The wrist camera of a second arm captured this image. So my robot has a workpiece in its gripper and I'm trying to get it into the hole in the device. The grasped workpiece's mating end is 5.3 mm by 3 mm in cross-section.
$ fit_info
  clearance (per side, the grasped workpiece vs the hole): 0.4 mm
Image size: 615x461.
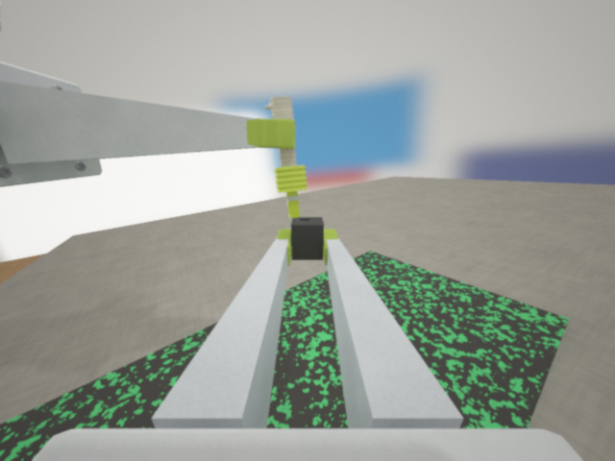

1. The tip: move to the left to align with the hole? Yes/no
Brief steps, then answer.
Tip at [294, 217], hole at [305, 219]
Gap along the axis ≈ 7.2 mm
Pushed straight in, it lands at [294, 230]
Its miss has a component of 10.2 px to the left
Scale that way ≈ 1.79 px/mm
Offset = 10.2 / 1.79 = 5.7 mm
Answer: no

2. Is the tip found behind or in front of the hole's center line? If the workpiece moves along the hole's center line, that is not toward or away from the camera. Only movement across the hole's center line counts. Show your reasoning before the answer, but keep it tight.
Tip at [294, 217], hole at [305, 219]
Gap along the axis ≈ 7.2 mm
Pushed straight in, it lands at [294, 230]
Its miss has a component of 10.8 px toward the viewer
Scale that way ≈ 0.52 px/mm
Offset = 10.8 / 0.52 = 20.8 mm
Answer: in front

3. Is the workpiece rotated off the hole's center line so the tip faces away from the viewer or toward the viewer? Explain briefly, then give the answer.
If it were straight, the workpiece would be seen about 75° from end-on
It's seen about 80° from end-on
Its back end leans 80 - 75 = 5° away from the viewer, so its tip points toward the viewer
Answer: toward

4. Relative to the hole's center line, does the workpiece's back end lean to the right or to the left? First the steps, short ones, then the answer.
Tip at [294, 217]
50 mm back along its center line: [282, 109]
If it were straight, that would be at [292, 106]
The difference has a component of 11.1 px to the left
At about 2.25 px/mm, that's 11.1 / 2.25 = 4.9 mm
Its back end leans asin(4.9 / 50) = 6° that way, so its tip points to the right
Answer: left

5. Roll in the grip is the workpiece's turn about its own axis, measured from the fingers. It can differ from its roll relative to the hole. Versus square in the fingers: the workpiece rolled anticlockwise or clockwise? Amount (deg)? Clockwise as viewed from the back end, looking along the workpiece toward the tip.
Unclear from this view: somewhere between 16 deg clockwise and 29 deg anticlockwise. A closer look or another angle would help.

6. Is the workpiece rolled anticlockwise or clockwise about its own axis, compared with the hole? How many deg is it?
Unclear from this view: somewhere between 10 deg clockwise and 35 deg anticlockwise. A closer look or another angle would help.
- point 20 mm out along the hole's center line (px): [304, 186]
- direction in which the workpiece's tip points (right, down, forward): [0.10, 0.97, 0.24]
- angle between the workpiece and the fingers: 83 deg
